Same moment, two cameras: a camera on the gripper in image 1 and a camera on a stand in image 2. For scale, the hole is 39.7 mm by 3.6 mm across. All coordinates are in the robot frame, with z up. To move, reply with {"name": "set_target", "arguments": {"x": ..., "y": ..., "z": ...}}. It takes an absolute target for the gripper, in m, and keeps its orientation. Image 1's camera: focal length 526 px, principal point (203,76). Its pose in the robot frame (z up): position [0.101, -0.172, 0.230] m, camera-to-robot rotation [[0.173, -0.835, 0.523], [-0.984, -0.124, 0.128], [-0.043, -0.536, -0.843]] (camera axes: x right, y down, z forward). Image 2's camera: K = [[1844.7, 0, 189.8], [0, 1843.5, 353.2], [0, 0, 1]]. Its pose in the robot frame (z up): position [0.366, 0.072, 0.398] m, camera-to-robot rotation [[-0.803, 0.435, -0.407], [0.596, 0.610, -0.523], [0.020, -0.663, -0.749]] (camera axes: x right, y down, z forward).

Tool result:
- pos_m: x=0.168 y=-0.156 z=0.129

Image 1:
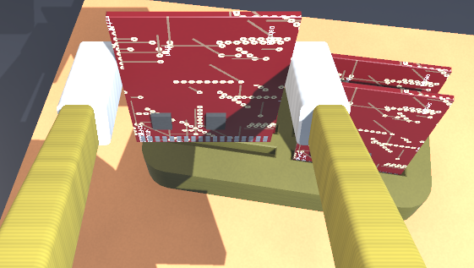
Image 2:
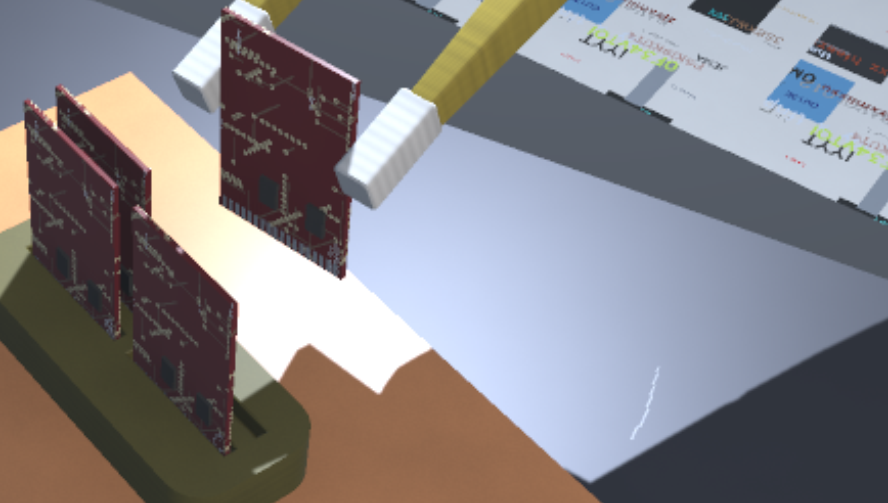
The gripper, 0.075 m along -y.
{"name": "set_target", "arguments": {"x": 0.168, "y": -0.231, "z": 0.129}}
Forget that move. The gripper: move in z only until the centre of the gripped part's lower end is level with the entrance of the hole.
{"name": "set_target", "arguments": {"x": 0.168, "y": -0.156, "z": 0.089}}
